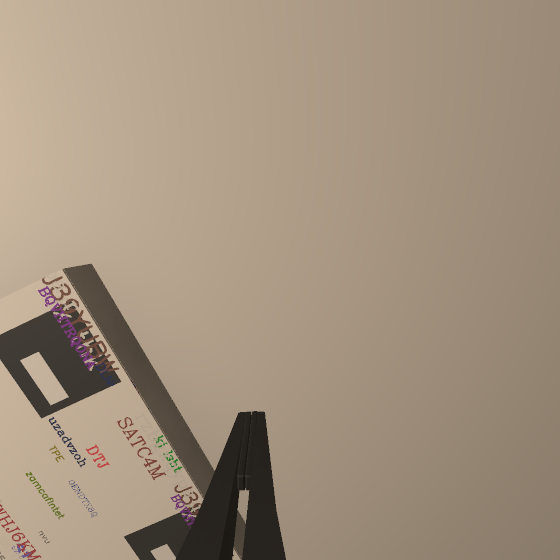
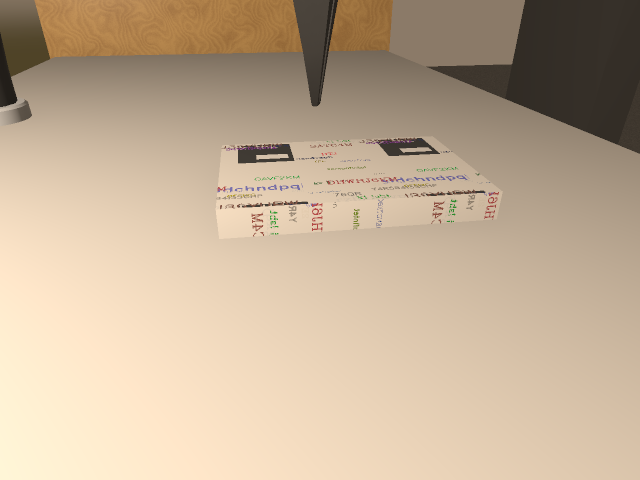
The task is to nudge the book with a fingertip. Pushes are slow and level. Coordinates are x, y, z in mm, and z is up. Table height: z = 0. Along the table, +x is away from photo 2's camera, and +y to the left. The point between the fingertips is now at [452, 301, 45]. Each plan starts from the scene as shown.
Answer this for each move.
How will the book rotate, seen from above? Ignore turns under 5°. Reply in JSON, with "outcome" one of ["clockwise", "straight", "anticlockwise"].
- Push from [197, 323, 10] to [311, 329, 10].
{"outcome": "clockwise"}
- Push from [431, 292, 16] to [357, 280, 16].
{"outcome": "straight"}
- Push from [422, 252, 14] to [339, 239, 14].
{"outcome": "clockwise"}
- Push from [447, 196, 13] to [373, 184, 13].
{"outcome": "clockwise"}
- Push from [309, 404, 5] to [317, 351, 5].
{"outcome": "straight"}
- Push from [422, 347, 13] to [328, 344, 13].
{"outcome": "anticlockwise"}
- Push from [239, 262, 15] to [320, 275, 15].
{"outcome": "straight"}
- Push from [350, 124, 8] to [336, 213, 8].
{"outcome": "straight"}
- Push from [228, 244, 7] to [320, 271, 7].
{"outcome": "straight"}
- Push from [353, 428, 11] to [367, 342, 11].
{"outcome": "clockwise"}
